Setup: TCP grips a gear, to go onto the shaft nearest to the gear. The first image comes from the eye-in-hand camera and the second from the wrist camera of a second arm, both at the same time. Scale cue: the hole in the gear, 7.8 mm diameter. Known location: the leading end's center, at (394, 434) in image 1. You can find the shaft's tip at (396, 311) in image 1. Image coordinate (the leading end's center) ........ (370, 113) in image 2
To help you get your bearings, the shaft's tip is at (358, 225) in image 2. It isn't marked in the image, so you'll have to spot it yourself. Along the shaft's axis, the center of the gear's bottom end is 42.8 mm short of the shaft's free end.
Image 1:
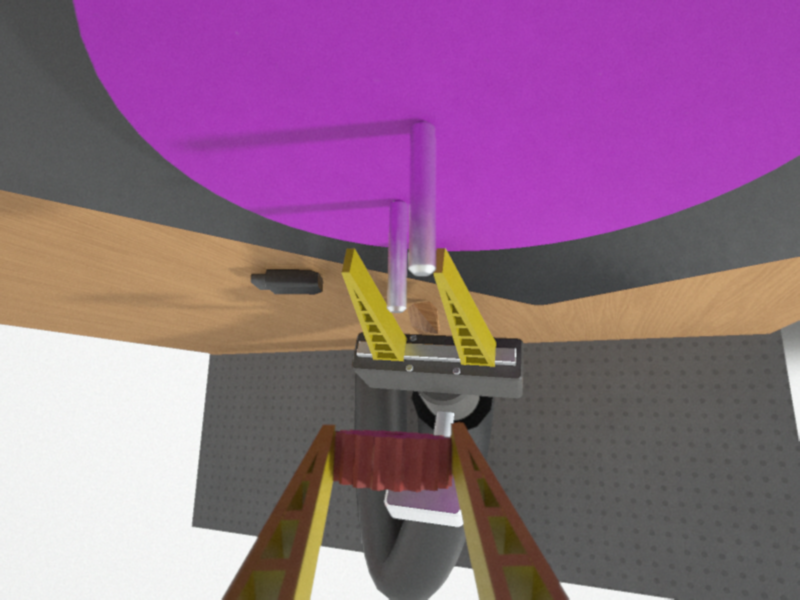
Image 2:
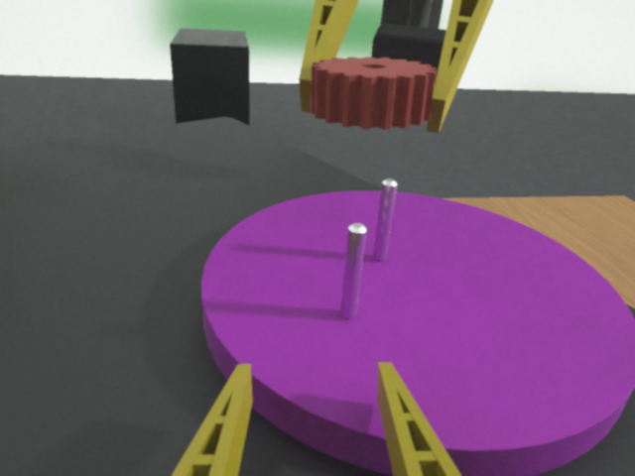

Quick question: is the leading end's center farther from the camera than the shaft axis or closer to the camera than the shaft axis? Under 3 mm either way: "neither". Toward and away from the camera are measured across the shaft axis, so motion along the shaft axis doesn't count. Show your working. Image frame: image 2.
Image 2: leading end at (370, 113), shaft at (358, 225)
Image 1: leading end at (394, 434), shaft at (396, 311)
Let g be the gap along the axis, d the offset away from image 2's camera, and s the offset to the right in image 2
s ≈ -0.1 mm
In image 2 it looks 38.1 mm out along the axis: 0.89 g + 0.46 d = 38.1
In image 1 it looks 41.9 mm out along the axis: 0.98 g - 0.2 d - 0.02 s = 41.9
Solving: g = 42.8 mm, d = 0.1 mm
Answer: neither
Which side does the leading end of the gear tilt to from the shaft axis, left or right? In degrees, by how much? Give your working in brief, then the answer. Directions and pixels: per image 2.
Leading end at (370, 113)
10 mm back along its center line: (372, 82)
If it were straight, that would be at (373, 82)
The difference has a component of 1.3 px left
At about 3.06 px/mm, that's 1.3 / 3.06 = 0.4 mm
Its rear end leans asin(0.4 / 10) = 2° that way, so its leading end points right
Answer: 2 deg right
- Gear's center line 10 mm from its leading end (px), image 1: (392, 464)
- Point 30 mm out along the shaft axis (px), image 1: (395, 396)
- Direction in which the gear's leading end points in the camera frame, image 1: [0.06, -0.97, 0.22]
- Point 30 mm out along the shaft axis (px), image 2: (366, 149)
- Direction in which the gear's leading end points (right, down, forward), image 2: [-0.02, 0.88, 0.47]
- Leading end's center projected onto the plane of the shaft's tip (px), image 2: (357, 225)
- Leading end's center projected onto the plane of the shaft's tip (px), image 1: (396, 311)
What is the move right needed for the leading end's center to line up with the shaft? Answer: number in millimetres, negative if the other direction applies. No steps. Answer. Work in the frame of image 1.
+0.2
